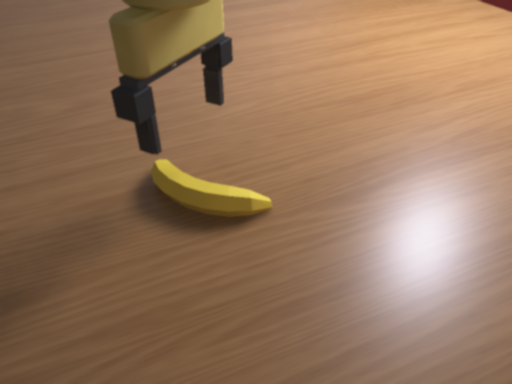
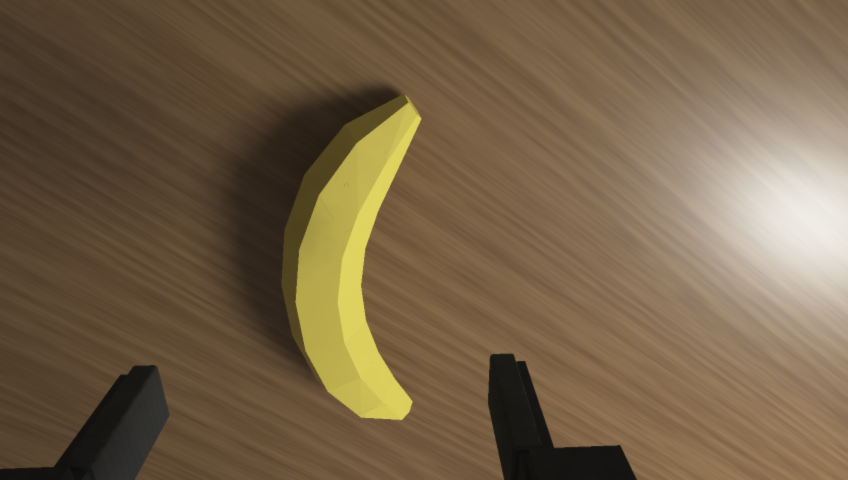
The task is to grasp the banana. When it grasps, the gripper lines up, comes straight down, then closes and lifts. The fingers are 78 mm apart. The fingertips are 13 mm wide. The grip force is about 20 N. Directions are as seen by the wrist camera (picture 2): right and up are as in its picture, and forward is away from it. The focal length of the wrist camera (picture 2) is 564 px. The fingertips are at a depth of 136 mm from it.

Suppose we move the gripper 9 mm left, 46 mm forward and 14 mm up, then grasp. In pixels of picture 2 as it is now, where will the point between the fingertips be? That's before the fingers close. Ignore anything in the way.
[323, 305]

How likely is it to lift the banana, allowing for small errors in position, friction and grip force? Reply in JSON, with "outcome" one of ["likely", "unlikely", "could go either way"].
{"outcome": "could go either way"}

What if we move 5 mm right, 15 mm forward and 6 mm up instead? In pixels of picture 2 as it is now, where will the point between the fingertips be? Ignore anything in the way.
[355, 349]

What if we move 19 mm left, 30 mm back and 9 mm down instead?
[202, 472]
